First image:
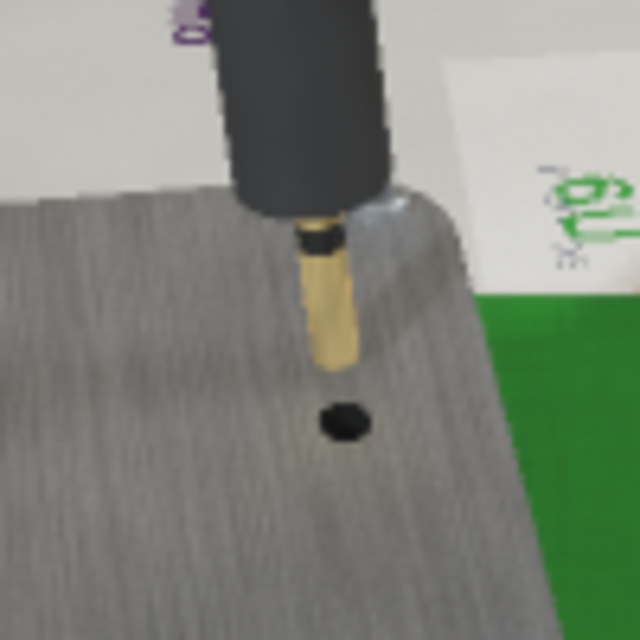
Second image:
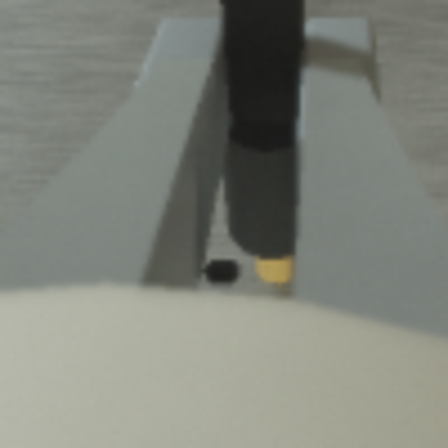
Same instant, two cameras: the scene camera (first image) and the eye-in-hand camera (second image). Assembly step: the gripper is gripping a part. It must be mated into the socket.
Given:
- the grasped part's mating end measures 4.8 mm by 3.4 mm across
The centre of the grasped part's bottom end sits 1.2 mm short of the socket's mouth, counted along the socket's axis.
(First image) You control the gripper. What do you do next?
Tilt the part's top 5° right, pivoting on its tip. Move the part 1 mm right and 7 mm towards the camera. Then push it straight in.

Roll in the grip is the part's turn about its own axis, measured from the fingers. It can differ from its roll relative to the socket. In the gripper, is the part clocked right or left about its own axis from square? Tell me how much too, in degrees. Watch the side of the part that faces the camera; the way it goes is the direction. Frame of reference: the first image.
Hard to tell from this view: somewhere between 28° left and 3° right. A closer look or another angle would help.
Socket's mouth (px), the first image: [345, 422]
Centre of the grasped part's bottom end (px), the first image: [335, 352]
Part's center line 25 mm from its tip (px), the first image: [295, 45]
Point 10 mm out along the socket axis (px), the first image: [342, 301]
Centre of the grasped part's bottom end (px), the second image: [275, 272]
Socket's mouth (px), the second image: [222, 271]
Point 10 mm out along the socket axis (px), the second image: [217, 243]
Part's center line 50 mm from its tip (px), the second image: [265, 68]
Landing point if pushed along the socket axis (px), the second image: [276, 275]
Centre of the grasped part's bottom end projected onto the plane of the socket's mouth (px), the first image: [335, 366]
